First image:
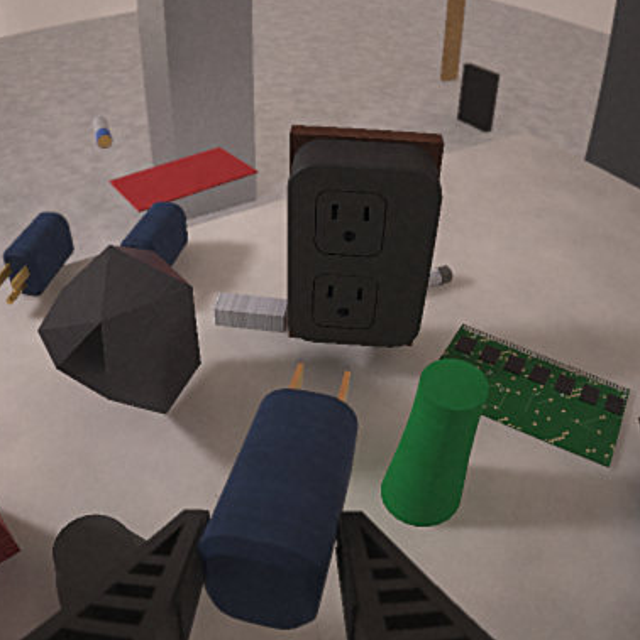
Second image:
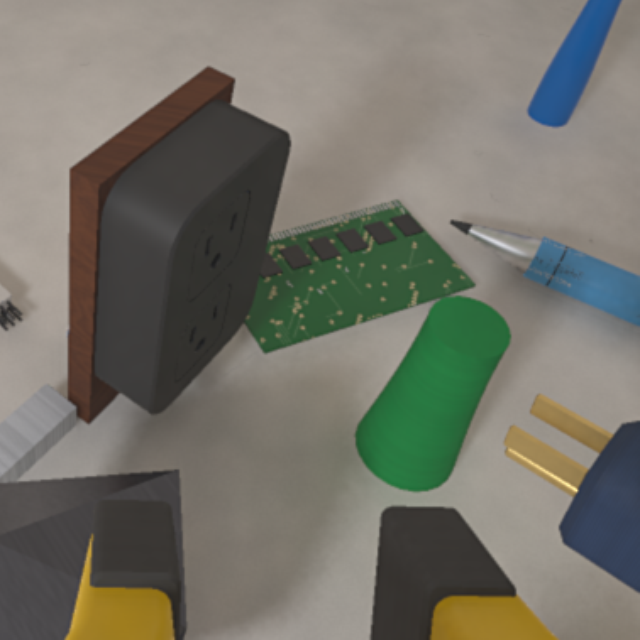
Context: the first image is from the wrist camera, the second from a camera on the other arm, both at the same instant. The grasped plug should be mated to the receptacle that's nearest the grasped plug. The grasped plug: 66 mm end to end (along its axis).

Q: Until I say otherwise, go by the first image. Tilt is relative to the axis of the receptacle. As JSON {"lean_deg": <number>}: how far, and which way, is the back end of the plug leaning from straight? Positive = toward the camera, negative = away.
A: {"lean_deg": 7}
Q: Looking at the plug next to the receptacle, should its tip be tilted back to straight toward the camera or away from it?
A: Its tip should be tilted back toward the camera.
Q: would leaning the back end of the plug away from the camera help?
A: yes
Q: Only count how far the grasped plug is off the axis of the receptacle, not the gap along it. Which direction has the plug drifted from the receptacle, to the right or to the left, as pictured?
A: It has drifted to the left.
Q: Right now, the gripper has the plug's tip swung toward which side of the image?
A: Right
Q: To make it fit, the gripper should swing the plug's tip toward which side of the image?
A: Left
